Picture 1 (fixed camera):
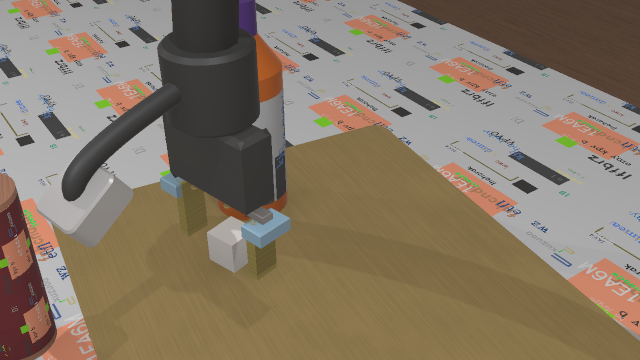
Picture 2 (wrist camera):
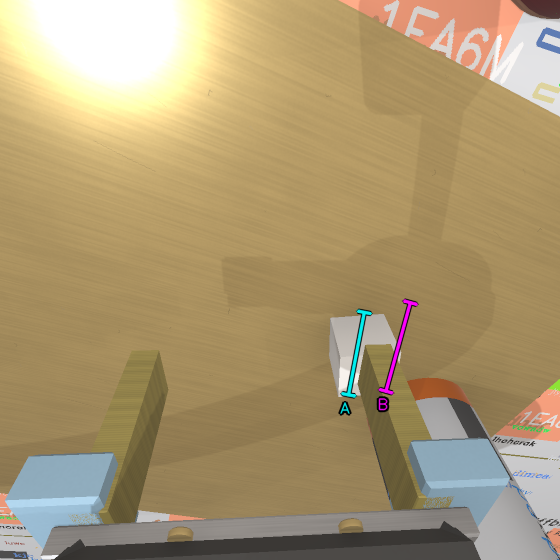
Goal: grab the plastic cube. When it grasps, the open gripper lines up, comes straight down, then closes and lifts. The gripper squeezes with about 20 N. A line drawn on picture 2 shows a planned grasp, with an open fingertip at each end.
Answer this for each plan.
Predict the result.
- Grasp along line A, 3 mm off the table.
It's held firmly, and lifts cleanly.
